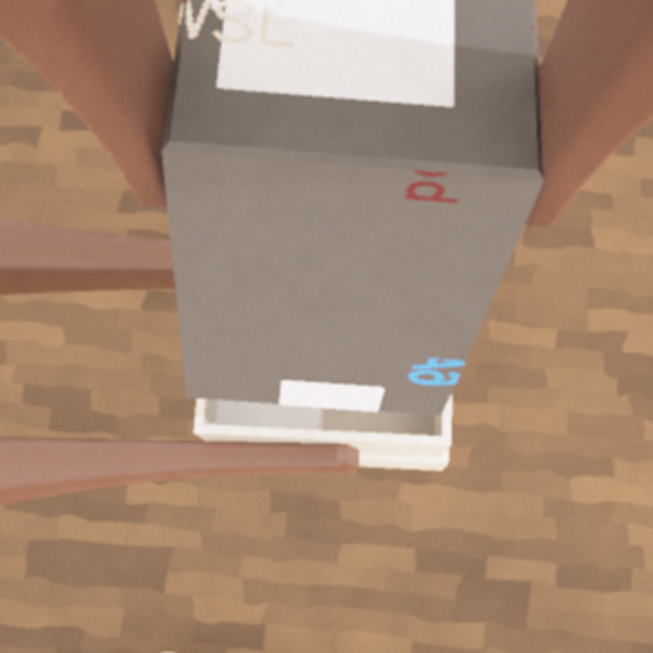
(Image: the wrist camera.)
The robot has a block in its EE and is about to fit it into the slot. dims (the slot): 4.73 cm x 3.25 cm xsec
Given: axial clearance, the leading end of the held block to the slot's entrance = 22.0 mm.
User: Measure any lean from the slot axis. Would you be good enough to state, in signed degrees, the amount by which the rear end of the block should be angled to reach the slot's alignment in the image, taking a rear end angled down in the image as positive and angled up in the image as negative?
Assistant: +14°
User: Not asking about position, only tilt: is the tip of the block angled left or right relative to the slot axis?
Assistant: left
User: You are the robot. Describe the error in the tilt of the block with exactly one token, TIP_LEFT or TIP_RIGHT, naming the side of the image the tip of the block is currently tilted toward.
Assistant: TIP_LEFT
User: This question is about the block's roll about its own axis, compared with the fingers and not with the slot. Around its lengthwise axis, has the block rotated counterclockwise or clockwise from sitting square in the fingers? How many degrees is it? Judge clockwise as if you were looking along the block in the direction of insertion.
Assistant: 0 deg
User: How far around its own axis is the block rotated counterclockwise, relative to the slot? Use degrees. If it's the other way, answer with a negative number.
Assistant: 0
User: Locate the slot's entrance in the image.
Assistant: (326, 349)
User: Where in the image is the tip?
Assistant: (318, 331)
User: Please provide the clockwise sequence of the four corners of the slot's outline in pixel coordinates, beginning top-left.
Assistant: (215, 265), (447, 276), (442, 436), (203, 424)
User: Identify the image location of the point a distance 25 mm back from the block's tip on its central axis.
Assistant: (328, 266)
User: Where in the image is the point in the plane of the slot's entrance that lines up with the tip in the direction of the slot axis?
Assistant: (322, 351)
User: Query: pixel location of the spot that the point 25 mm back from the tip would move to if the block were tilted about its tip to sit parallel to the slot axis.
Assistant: (313, 302)
